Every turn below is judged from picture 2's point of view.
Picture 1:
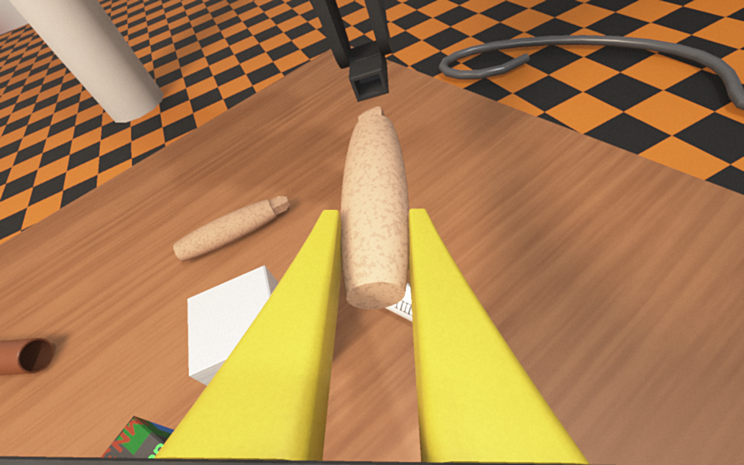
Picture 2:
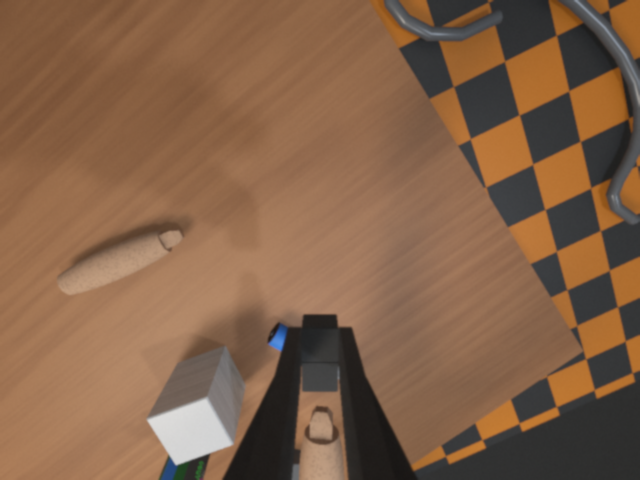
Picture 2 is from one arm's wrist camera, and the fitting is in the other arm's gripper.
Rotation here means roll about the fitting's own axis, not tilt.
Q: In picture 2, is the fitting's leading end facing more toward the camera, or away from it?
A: Toward
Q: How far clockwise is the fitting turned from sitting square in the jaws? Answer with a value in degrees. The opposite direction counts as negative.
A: 23
